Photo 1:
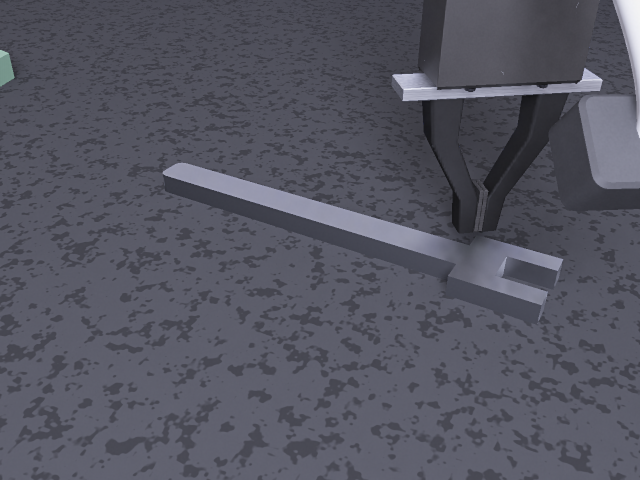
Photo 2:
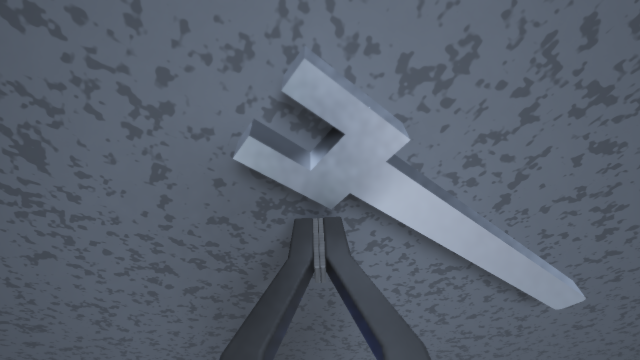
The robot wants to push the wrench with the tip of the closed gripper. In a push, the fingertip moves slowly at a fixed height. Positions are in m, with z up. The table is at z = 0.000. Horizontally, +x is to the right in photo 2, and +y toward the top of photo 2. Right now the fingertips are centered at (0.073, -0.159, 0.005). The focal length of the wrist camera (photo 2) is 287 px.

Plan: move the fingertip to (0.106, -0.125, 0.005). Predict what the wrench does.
It slides, and turns clockwise by about 15° (seen from above).

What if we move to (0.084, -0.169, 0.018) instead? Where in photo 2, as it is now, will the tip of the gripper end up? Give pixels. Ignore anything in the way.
(345, 263)

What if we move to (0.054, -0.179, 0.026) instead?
(276, 294)

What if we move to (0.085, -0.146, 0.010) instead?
(349, 212)

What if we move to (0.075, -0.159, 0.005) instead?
(323, 226)
